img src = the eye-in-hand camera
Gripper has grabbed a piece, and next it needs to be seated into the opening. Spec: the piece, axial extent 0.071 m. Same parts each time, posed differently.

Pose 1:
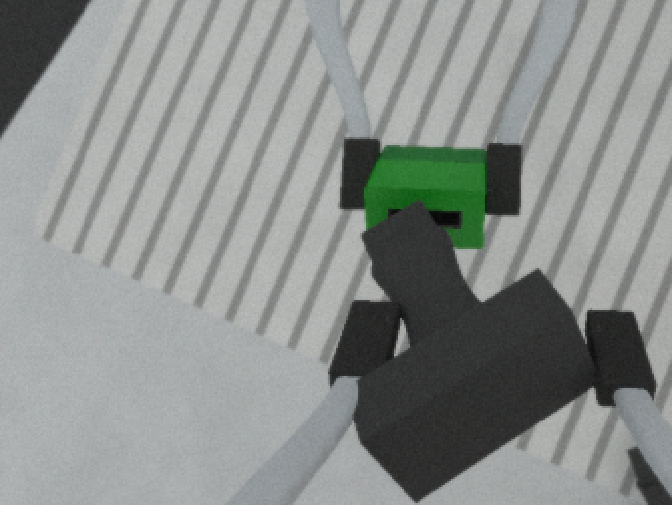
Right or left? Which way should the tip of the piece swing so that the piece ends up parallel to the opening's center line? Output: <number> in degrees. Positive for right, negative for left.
24
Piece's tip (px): [393, 220]
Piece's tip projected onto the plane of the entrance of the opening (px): [395, 214]

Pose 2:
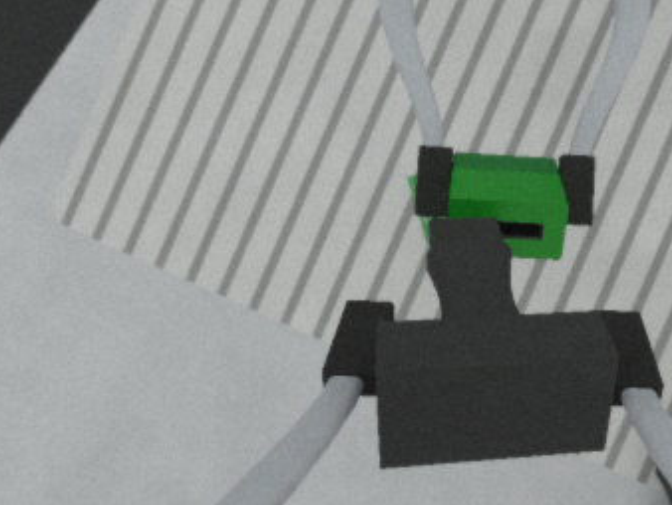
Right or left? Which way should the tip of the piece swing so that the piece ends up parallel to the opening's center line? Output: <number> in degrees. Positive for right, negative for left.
7
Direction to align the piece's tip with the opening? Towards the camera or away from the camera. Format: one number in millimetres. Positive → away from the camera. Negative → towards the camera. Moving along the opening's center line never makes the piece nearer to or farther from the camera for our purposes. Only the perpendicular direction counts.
3
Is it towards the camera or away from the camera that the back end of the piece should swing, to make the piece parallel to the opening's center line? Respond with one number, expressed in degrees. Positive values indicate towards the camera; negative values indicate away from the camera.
0
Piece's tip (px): [462, 223]
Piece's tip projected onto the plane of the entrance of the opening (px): [462, 221]

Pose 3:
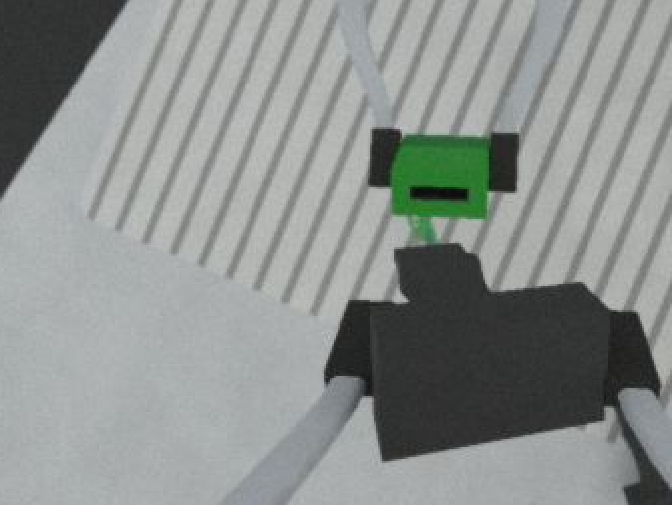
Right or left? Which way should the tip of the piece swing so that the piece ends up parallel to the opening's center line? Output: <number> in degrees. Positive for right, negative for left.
15
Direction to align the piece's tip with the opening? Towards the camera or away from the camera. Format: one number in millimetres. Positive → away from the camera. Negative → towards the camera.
3
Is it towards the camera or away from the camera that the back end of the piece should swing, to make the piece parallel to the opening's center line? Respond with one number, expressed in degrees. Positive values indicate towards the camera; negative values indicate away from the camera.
-14
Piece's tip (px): [426, 250]
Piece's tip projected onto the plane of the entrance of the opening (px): [439, 186]

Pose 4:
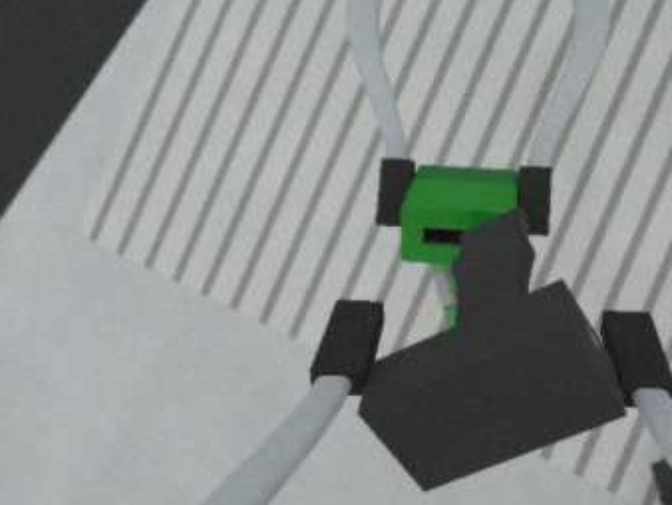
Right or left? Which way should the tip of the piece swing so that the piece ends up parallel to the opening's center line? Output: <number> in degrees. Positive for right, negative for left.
3
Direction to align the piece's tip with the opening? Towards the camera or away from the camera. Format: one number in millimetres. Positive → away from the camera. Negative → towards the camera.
9
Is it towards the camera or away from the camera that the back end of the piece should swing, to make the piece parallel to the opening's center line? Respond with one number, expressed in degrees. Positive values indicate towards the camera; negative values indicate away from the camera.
2
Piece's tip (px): [493, 224]
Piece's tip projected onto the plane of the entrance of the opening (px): [494, 217]

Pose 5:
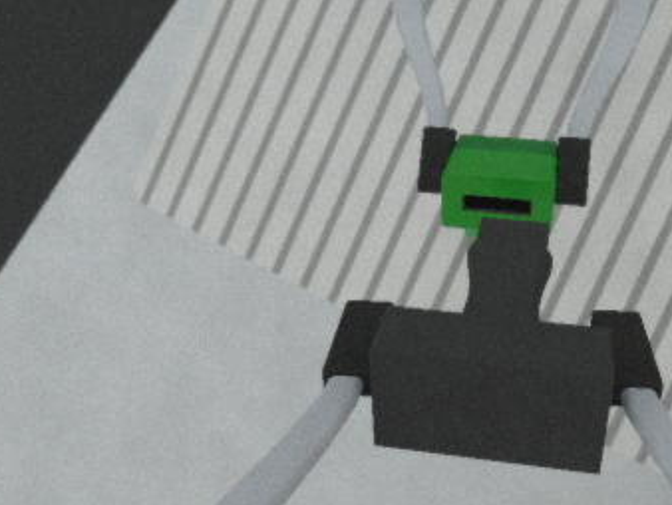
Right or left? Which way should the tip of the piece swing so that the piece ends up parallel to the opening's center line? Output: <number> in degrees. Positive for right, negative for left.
0
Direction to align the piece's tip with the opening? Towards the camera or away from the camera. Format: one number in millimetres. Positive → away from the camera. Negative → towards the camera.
2
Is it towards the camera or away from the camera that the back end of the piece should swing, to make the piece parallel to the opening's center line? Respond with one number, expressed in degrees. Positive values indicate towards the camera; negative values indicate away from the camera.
0
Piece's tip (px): [514, 225]
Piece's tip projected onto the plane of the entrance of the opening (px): [518, 204]

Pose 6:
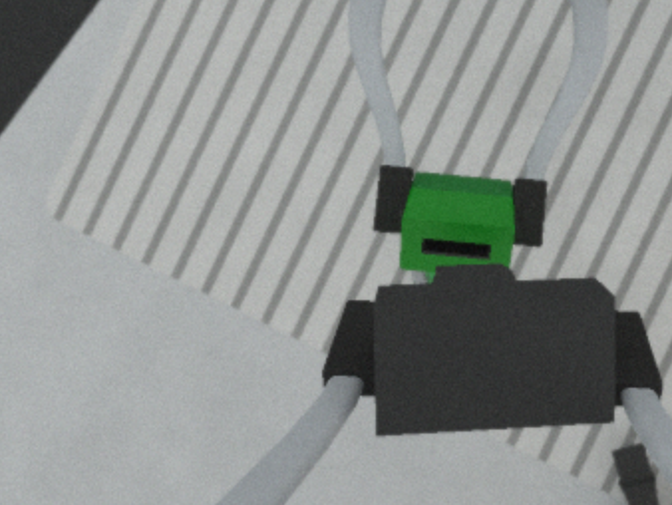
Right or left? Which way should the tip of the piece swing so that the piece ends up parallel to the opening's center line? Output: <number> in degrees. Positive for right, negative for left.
5
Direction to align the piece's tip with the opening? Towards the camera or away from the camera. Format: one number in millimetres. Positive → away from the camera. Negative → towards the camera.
0
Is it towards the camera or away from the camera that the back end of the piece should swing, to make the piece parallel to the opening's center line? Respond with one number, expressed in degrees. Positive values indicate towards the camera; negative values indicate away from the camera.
-21
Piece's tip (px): [468, 270]
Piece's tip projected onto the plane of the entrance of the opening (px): [470, 251]

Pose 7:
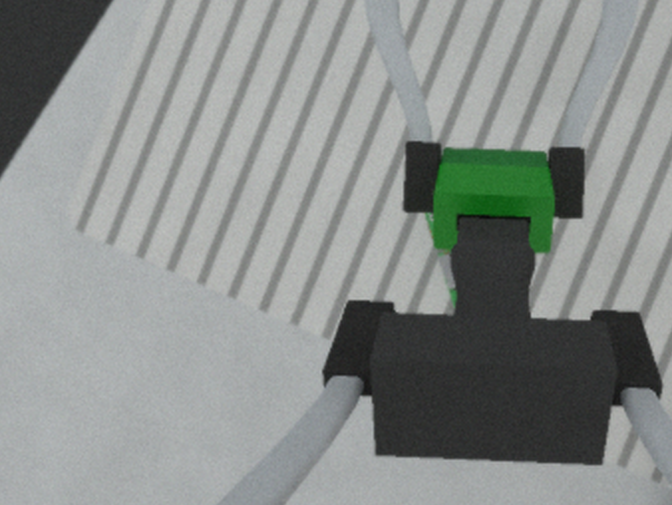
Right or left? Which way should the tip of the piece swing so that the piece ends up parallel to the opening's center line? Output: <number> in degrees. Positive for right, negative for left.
0
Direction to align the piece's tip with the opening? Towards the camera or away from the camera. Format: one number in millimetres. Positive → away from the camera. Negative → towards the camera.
0
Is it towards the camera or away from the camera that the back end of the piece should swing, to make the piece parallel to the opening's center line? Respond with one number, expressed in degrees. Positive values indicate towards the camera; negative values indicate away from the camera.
0
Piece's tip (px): [493, 224]
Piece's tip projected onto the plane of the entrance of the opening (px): [493, 223]

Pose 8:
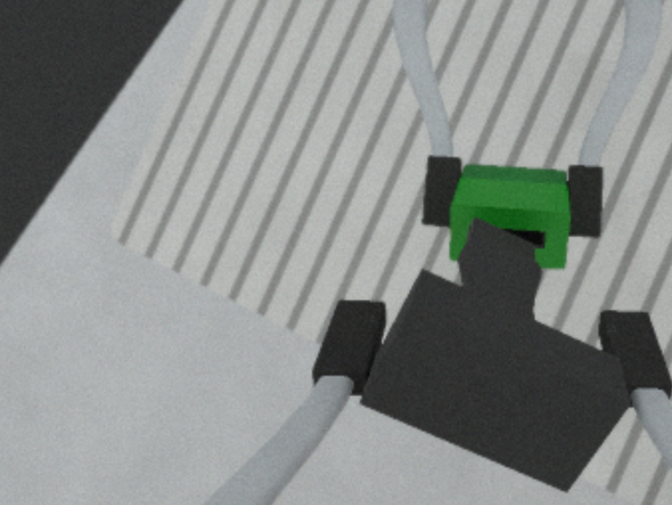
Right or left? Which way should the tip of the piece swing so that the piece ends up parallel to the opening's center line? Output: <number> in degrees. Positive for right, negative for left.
2
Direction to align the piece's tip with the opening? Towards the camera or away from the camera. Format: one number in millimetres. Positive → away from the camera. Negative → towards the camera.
1
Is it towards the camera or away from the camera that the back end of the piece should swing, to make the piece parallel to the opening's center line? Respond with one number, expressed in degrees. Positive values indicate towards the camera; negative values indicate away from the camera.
-2
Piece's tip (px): [501, 235]
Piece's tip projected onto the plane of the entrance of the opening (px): [501, 234]
